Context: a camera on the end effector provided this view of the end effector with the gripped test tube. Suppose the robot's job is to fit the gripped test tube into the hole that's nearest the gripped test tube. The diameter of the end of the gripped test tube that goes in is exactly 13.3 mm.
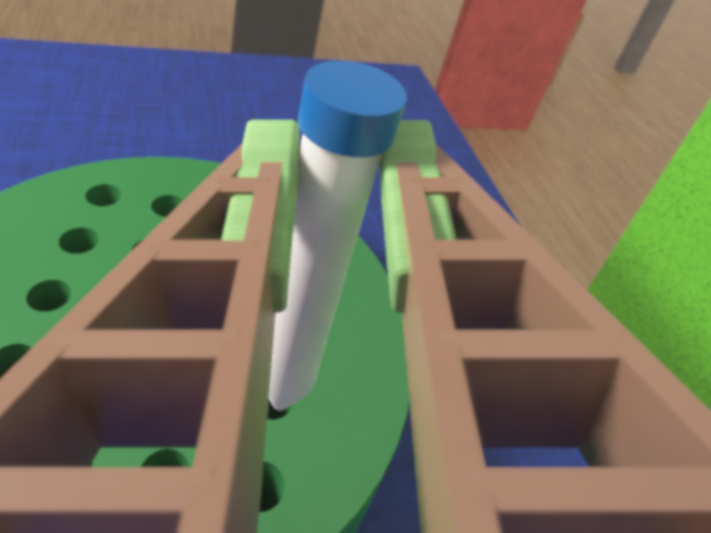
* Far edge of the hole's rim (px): (266, 461)
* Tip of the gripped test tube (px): (280, 403)
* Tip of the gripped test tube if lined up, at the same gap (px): (279, 406)
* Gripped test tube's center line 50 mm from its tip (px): (314, 261)
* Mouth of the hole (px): (260, 485)
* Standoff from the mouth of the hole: 40.4 mm
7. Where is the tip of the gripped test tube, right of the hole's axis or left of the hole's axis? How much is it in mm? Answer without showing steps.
0.0 mm
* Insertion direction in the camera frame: [-0.19, 0.79, 0.58]
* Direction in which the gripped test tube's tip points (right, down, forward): [-0.19, 0.79, 0.58]
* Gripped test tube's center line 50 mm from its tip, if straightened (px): (314, 261)
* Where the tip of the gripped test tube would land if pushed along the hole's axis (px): (261, 482)
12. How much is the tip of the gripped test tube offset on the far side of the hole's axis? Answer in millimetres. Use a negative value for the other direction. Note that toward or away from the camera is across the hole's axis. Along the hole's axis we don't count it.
0.8
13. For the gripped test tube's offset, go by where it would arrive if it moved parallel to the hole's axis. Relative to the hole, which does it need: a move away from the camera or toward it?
toward
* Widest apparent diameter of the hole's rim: 52 px
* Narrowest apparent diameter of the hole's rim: 50 px
